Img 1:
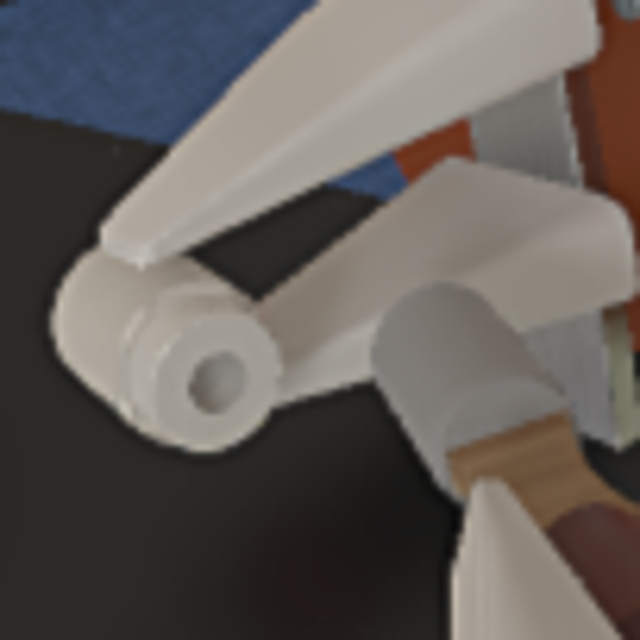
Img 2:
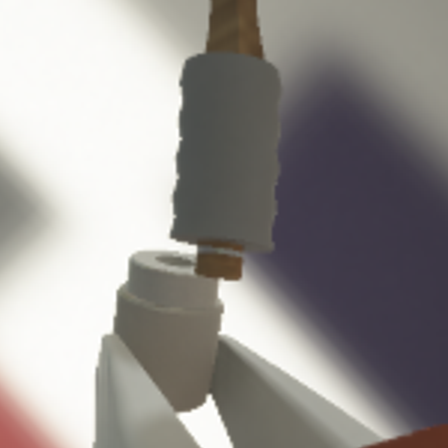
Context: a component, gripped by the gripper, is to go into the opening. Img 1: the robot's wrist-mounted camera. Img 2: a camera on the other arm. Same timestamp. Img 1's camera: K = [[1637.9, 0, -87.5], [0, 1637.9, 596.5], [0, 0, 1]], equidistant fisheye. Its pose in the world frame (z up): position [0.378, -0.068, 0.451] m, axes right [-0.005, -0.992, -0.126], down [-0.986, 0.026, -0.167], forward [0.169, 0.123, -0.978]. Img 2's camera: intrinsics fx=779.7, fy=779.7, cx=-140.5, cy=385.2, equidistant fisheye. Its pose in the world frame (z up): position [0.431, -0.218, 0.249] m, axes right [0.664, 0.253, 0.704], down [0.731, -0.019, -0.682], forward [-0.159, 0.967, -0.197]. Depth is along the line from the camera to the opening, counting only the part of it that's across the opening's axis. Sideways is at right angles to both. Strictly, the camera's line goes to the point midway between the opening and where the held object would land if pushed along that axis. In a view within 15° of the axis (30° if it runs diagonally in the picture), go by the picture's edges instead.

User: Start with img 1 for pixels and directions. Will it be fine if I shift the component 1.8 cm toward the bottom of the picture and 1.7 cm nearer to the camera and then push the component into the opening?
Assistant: No. Tilt the component's back end 10° toward the top of the picture and 15° further from the camera, pivoting on its tip. Then make that move, and slide it straight in.
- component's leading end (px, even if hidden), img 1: [427, 334]
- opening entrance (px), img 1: [218, 383]
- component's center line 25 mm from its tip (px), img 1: [491, 422]
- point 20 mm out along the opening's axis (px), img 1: [307, 454]
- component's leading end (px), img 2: [217, 277]
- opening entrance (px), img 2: [175, 261]
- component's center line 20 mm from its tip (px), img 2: [228, 142]
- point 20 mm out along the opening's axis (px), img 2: [187, 148]
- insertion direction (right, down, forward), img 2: [0.00, 0.91, 0.42]
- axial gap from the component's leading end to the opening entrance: 0.4 cm
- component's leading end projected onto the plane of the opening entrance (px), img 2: [213, 306]
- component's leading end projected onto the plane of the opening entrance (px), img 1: [406, 321]

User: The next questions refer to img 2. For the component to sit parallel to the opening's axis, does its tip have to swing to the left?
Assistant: yes

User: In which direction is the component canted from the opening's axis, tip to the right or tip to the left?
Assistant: right
